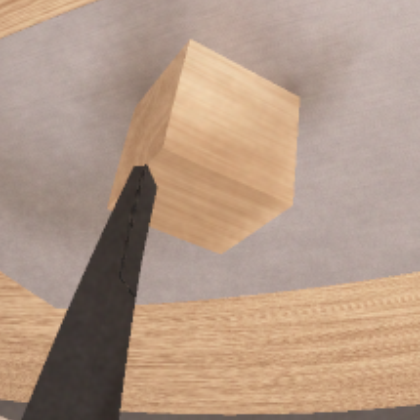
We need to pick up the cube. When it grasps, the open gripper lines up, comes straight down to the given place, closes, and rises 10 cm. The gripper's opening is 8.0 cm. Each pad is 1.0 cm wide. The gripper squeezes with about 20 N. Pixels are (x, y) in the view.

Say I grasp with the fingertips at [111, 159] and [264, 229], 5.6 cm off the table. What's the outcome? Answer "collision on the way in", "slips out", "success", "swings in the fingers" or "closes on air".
success
